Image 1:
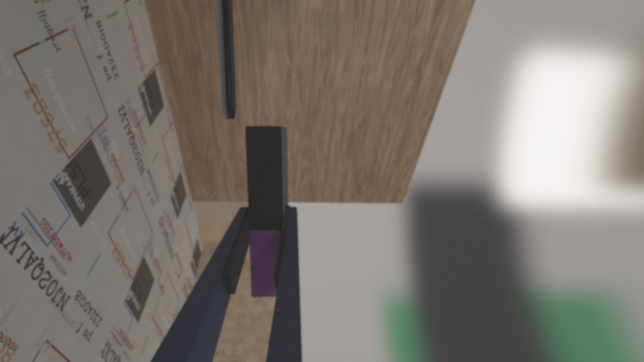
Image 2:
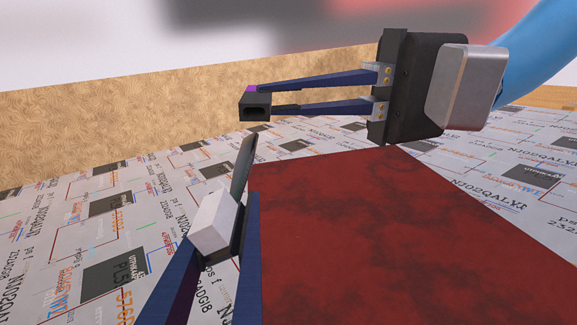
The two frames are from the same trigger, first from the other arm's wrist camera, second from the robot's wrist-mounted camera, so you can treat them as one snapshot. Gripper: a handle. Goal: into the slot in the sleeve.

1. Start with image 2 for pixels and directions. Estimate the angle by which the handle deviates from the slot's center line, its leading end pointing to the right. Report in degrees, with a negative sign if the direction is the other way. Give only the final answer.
0
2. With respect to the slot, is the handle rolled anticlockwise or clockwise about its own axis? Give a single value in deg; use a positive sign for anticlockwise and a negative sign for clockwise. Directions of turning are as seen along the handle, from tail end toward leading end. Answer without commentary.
+28
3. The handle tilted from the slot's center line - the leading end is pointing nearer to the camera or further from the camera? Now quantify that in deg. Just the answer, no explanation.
0 degrees
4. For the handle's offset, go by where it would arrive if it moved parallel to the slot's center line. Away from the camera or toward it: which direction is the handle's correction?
Toward the camera.
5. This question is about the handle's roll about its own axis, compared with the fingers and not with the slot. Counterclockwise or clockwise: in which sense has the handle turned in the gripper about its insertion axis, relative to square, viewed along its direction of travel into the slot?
Counterclockwise
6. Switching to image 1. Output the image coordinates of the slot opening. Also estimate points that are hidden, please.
(267, 126)
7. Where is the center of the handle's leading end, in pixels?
(229, 119)
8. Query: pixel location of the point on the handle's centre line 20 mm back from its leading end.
(227, 62)
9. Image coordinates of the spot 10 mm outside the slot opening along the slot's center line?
(267, 98)
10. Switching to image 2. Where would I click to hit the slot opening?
(254, 112)
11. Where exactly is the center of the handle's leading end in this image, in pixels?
(251, 135)
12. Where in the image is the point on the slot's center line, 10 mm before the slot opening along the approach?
(252, 117)
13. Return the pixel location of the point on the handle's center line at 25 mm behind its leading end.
(247, 151)
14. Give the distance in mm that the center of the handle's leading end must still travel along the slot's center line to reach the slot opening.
2.7 mm
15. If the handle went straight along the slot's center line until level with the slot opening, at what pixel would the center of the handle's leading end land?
(251, 134)
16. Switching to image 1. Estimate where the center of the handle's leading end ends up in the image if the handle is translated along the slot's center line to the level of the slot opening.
(229, 126)
